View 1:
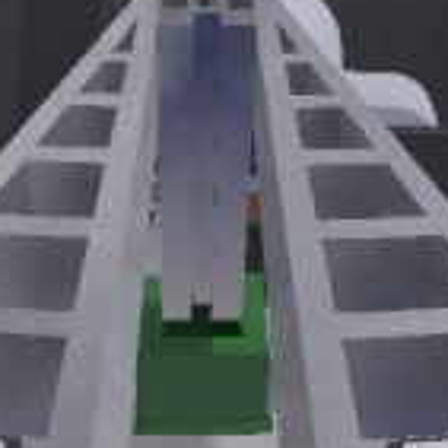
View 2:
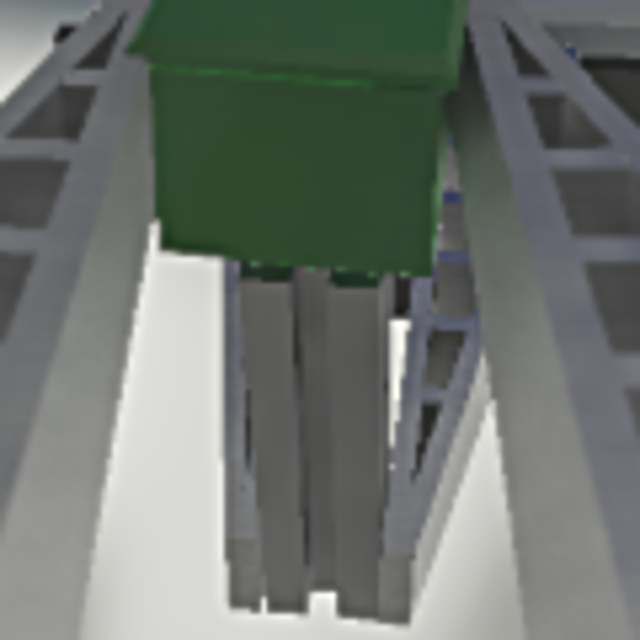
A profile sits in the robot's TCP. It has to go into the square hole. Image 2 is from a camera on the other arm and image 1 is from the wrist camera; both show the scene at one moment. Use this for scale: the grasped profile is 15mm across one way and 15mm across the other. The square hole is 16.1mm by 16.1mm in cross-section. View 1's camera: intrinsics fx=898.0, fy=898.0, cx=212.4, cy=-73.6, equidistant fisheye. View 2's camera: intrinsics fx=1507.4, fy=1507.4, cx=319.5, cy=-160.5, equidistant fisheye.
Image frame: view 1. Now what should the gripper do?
Tilt the profile's back end 6 degrees away from the viewer, pivoting on its tip. Move the profile 5 mm away from the viewer. Then slide it straight in.
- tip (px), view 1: (201,292)
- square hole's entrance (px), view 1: (203,311)
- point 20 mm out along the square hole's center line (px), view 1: (203,234)
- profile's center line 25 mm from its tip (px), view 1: (203,195)
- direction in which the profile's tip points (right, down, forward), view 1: [-0.02, 0.92, 0.38]
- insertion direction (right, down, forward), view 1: [-0.01, 0.96, 0.28]
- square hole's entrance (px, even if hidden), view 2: (313,191)
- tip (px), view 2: (318,236)
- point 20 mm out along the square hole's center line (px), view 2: (314,340)
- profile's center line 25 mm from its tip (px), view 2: (323,388)
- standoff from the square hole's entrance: 10 mm
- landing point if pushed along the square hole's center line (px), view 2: (318,161)
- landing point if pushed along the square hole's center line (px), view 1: (201,328)
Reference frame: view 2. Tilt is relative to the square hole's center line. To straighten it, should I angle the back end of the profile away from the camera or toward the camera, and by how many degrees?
Toward the camera, 6 degrees
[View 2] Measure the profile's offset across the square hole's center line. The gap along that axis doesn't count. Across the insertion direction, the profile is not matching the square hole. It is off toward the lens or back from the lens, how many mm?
Back from the lens, 5 mm.
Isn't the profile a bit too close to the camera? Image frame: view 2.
No
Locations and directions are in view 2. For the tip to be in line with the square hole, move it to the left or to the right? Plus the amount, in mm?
0 mm
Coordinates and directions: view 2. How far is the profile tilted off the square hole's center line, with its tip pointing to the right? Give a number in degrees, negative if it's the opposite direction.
-1
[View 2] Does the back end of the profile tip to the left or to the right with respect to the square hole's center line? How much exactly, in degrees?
1 degree right
